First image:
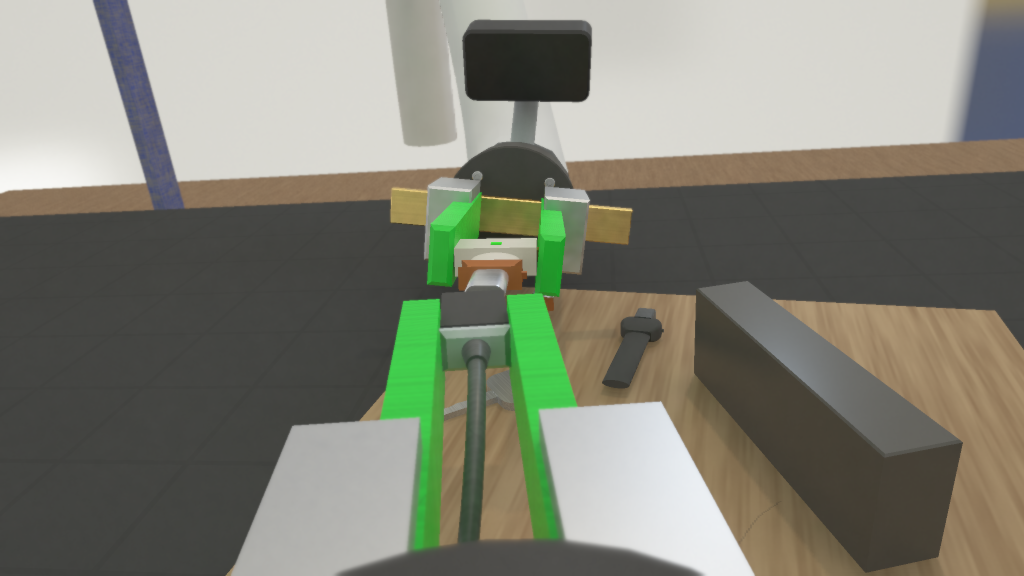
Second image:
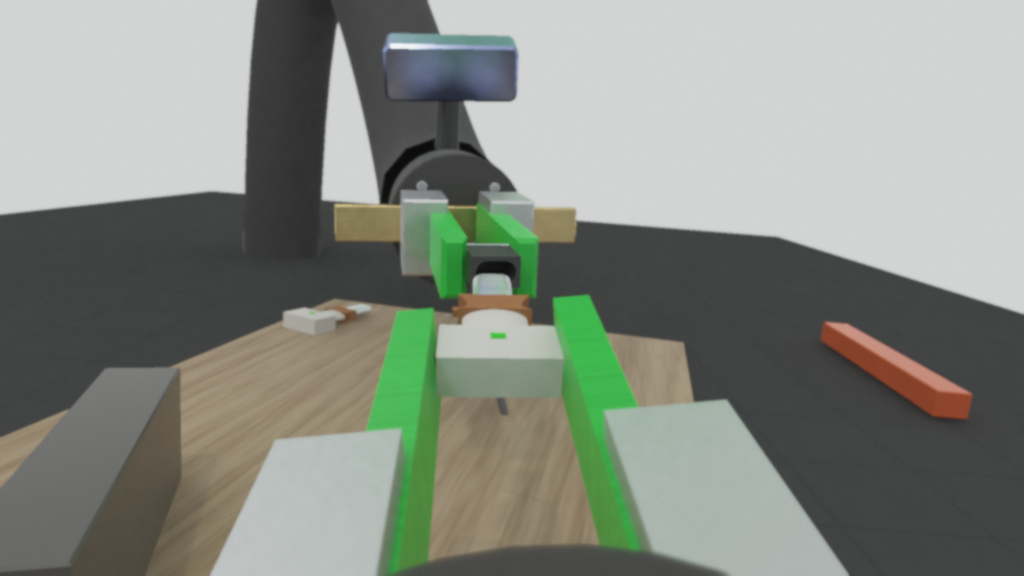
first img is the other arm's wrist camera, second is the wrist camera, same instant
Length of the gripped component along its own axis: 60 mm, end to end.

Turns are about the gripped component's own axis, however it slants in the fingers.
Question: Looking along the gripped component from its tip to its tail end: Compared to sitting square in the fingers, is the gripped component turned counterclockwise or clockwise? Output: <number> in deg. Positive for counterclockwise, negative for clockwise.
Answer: 6.2
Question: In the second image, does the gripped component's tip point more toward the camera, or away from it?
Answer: away
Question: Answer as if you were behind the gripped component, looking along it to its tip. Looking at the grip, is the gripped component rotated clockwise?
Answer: yes
